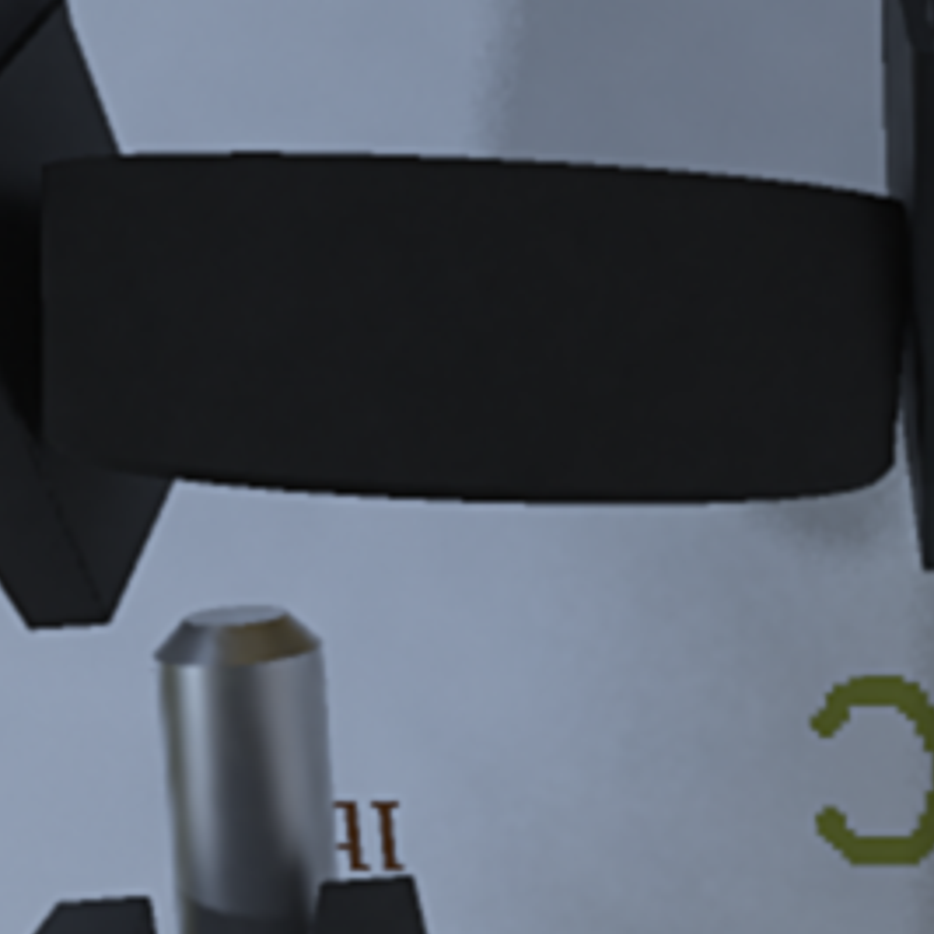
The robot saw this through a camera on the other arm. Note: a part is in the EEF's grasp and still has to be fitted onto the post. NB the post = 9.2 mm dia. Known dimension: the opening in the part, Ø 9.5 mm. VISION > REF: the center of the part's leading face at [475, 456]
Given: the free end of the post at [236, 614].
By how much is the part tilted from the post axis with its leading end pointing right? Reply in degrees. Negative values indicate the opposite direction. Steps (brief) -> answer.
Leading end at [475, 456]
10 mm back along its center line: [481, 272]
If it were straight, that would be at [465, 272]
The difference has a component of 15.2 px right
At about 18.41 px/mm, that's 15.2 / 18.41 = 0.8 mm
Its back end leans asin(0.8 / 10) = 5° that way, so its leading end points left
=> -5

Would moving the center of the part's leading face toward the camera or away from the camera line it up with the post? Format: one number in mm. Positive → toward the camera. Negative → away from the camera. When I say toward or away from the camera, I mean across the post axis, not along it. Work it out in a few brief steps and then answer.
Leading end at [475, 456], post at [236, 614]
Gap along the axis ≈ 7.8 mm
Pushed straight on, it lands at [482, 596]
Its miss has a component of 3.0 px away from the camera
Scale that way ≈ 3.23 px/mm
Offset = 3.0 / 3.23 = 0.9 mm
=> +0.9

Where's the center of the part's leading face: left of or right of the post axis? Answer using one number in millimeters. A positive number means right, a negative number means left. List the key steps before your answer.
Leading end at [475, 456], post at [236, 614]
Gap along the axis ≈ 7.8 mm
Pushed straight on, it lands at [482, 596]
Its miss has a component of 246.9 px right
Scale that way ≈ 18.23 px/mm
Offset = 246.9 / 18.23 = 13.5 mm
=> +13.5
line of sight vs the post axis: 80°
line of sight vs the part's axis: 85°
